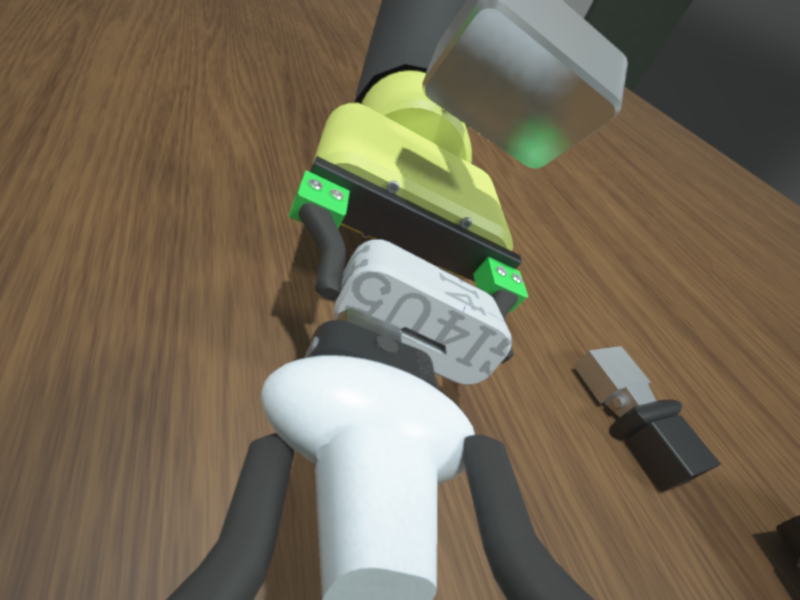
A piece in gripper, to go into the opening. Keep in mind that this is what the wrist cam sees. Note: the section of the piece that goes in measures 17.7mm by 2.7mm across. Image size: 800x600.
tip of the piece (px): (372, 321)
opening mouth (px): (423, 340)
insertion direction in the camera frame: [-0.02, -0.47, 0.88]
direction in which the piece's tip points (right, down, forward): [-0.07, -0.50, 0.87]
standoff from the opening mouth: 17 mm
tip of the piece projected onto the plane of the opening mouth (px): (374, 291)
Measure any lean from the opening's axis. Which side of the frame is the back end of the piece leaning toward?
Right
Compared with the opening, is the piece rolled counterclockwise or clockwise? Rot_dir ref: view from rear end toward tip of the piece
counterclockwise
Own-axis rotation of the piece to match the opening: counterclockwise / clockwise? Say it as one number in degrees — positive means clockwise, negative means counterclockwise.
2
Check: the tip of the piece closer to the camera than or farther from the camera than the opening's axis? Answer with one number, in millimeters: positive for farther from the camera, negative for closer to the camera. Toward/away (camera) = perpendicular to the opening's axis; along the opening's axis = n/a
-17
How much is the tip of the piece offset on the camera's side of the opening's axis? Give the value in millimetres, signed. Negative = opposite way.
17
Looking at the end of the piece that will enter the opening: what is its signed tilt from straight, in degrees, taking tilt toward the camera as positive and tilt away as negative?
2°
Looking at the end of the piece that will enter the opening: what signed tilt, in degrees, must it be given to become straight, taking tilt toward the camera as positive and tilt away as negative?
-2°
